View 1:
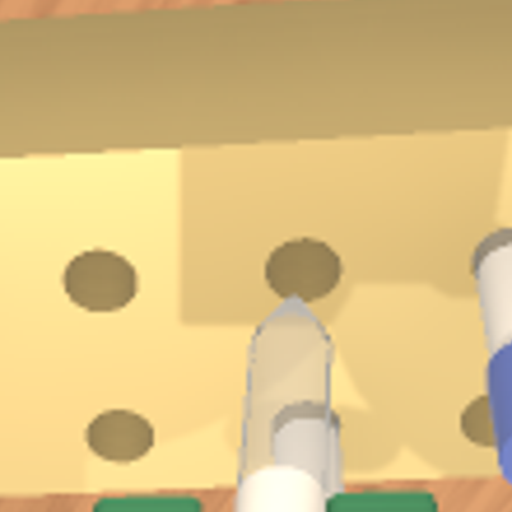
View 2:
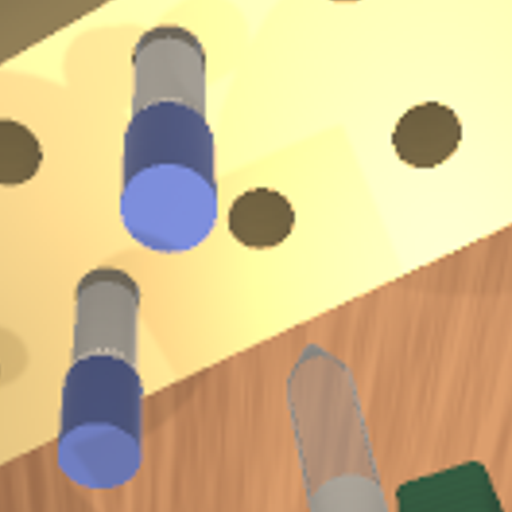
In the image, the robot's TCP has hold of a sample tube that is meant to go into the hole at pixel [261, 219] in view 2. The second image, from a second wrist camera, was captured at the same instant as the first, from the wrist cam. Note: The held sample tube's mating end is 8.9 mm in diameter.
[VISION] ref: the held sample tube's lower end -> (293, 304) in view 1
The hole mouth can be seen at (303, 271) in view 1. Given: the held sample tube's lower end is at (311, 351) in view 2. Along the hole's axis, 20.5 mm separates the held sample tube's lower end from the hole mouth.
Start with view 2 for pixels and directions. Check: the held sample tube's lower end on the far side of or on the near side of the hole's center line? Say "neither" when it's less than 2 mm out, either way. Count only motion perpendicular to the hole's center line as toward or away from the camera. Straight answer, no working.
Far side

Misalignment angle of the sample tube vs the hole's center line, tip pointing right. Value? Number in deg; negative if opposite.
-3

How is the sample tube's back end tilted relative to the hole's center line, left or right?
Right

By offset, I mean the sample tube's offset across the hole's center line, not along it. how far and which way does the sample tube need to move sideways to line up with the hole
5.1 mm left

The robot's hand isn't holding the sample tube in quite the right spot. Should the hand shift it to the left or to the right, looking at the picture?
It should shift it to the left.

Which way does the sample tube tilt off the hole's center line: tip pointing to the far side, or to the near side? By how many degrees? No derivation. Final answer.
1° to the far side
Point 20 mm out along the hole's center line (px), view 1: (308, 371)
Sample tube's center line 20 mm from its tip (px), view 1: (286, 419)
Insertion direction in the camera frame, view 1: [0.04, -0.74, 0.67]
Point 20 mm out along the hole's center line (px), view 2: (268, 298)
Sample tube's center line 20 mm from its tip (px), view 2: (332, 440)
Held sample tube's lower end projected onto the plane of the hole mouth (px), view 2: (301, 268)
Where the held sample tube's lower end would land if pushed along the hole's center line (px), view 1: (289, 202)

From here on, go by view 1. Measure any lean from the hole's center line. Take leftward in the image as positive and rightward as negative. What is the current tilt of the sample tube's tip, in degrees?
-4°

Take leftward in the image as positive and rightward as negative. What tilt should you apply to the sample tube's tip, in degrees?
4°

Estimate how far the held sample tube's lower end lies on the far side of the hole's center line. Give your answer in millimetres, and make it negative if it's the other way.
-9.9

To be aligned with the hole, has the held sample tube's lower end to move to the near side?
No
